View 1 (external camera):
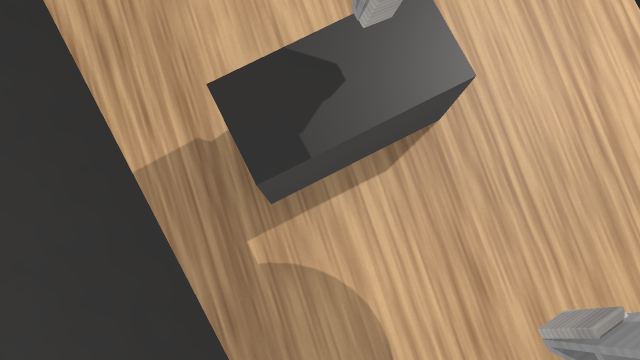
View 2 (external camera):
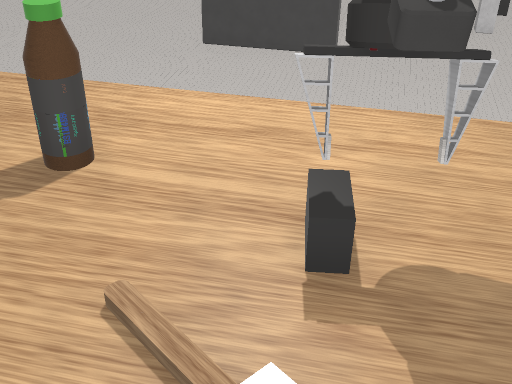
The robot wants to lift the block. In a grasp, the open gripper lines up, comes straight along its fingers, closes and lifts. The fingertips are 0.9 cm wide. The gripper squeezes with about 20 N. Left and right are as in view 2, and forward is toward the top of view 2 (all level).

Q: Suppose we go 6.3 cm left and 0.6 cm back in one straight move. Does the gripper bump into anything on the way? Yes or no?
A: No
